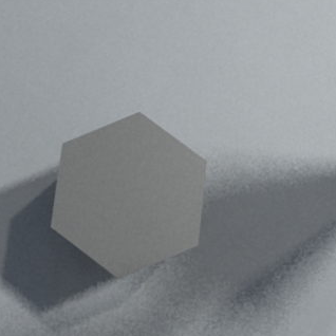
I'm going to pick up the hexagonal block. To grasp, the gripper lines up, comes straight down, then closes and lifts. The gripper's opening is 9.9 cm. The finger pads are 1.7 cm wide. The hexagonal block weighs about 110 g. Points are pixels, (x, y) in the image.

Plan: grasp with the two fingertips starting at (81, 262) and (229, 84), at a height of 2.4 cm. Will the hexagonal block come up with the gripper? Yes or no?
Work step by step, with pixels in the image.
Way in: clear.
The fingers overlap it by 2.1 cm from their tips.
Width at the pads: 5.4 cm
Once gripped, the pads press on it head-on.
Weight: about 110 g
Center of mass: (127, 199), 0.2 cm horizontally from the middle of where it's gripped
The pads can hold that.
Answer: Yes
